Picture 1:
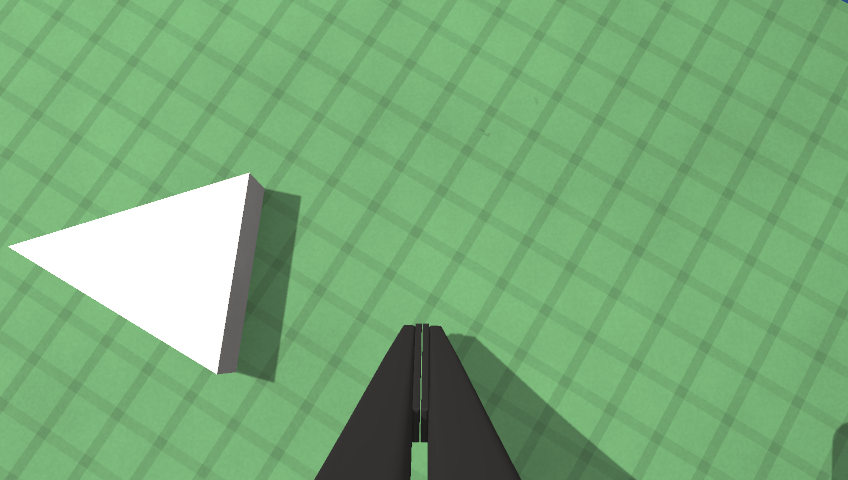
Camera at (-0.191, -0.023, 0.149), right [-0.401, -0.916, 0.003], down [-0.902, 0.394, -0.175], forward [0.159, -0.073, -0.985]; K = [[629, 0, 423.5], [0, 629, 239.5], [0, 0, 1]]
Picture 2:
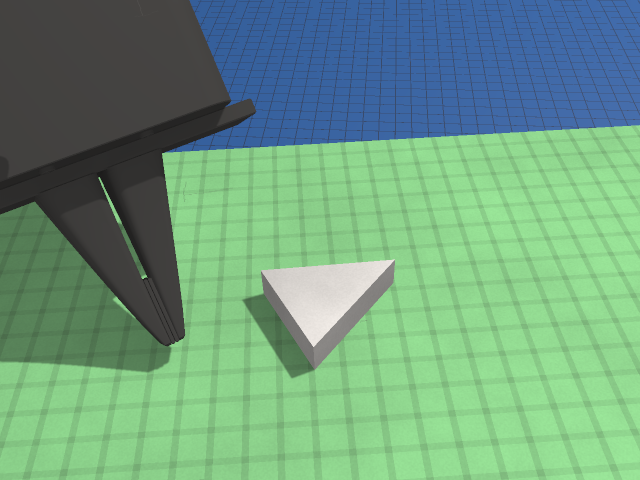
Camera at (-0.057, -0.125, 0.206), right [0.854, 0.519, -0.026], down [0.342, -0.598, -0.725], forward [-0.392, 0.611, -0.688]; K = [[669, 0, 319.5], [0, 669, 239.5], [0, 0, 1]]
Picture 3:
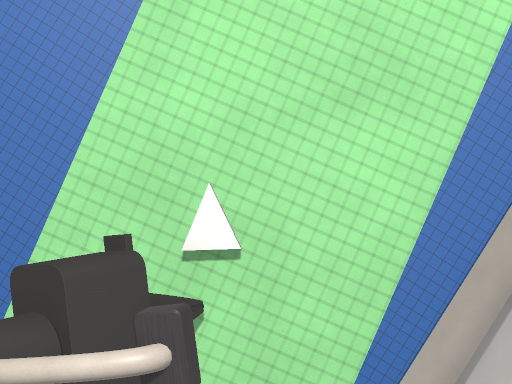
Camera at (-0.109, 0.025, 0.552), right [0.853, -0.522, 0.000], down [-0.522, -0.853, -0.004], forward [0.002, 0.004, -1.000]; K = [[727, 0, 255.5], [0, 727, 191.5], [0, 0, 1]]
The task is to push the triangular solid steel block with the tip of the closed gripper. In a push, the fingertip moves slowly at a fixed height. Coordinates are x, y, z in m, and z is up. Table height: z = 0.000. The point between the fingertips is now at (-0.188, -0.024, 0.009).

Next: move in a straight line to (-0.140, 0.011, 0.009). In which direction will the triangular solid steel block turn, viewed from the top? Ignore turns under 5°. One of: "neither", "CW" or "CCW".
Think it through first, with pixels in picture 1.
The push goes from (422, 338) to (198, 205).
In picture 1, it goes mostly left.
The center of mass is at (170, 266).
The push's line passes above the center of mass.
Pushing left, above the center of mass, turns it counterclockwise.
Answer: CCW
